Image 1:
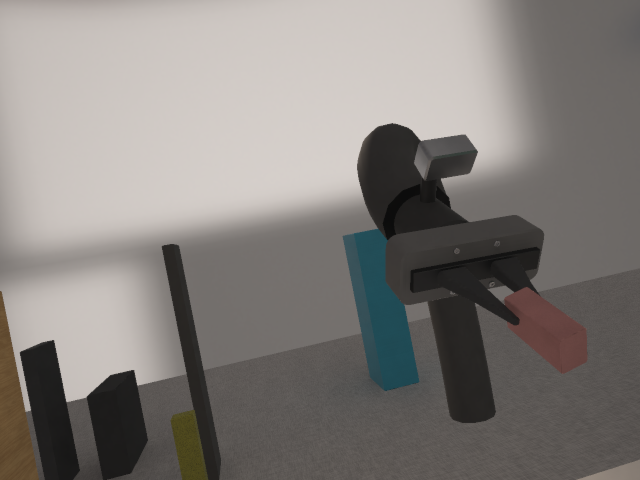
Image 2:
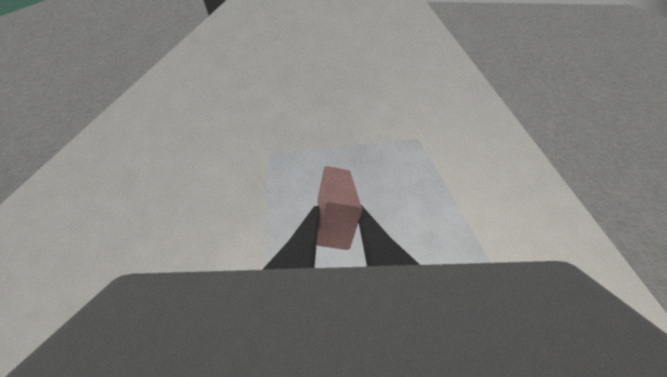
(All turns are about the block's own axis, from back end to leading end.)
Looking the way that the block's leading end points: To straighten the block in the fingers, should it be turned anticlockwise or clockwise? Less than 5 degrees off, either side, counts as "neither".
Anticlockwise

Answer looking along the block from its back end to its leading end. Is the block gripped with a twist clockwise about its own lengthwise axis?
Yes

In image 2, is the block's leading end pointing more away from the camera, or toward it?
Away

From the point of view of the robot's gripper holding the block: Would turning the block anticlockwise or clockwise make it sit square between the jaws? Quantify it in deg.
Anticlockwise, 14.2 degrees

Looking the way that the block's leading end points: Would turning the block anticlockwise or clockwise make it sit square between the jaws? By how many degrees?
Anticlockwise, 14.2 degrees
